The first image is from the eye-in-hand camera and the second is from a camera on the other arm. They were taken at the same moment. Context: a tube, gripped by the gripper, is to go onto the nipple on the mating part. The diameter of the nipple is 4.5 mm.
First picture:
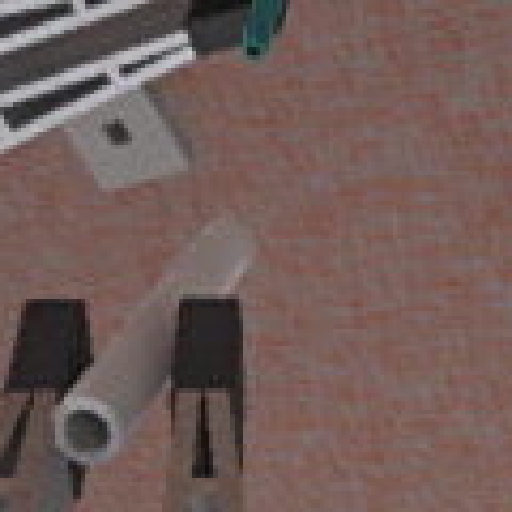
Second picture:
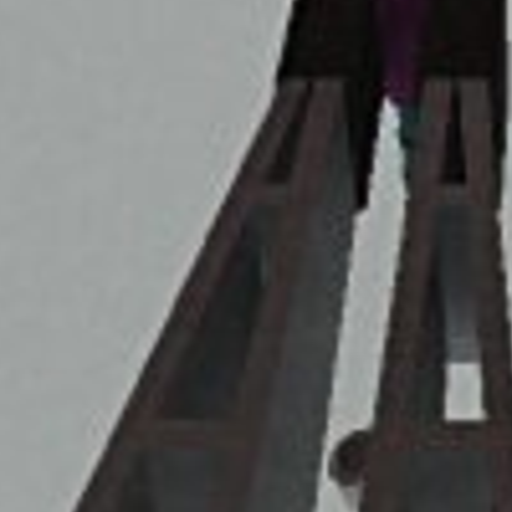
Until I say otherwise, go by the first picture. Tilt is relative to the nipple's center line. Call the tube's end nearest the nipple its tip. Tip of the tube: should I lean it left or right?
Left.

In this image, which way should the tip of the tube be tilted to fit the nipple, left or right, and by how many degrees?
Left, 10 degrees

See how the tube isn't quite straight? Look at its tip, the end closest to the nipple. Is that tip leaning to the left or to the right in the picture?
Right

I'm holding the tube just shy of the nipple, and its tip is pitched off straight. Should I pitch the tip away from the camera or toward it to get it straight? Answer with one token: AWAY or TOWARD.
TOWARD

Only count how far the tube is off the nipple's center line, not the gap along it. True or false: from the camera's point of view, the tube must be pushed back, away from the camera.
False

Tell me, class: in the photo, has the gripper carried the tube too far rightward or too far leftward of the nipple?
It has carried it too far rightward.

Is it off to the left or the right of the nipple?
right
